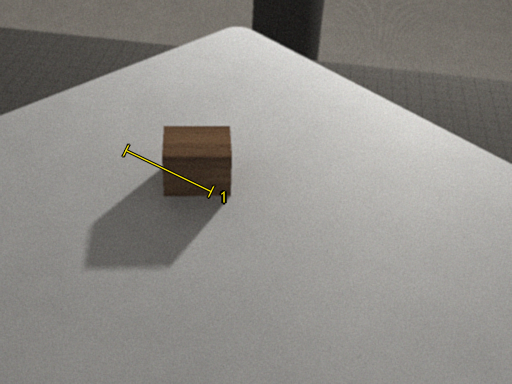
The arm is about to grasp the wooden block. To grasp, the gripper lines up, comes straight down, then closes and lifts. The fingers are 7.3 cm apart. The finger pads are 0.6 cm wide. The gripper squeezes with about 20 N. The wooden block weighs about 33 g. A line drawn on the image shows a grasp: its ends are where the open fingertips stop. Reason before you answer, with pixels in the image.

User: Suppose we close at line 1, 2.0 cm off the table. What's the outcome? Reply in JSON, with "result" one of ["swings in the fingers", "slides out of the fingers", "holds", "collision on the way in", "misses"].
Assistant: Open fingertips: [126, 150] and [211, 191]
Way in: clear.
The fingers overlap it by 1.3 cm from their tips.
They meet a corner or a slope.
That's too steep for friction to hold.
Answer: {"result": "slides out of the fingers"}
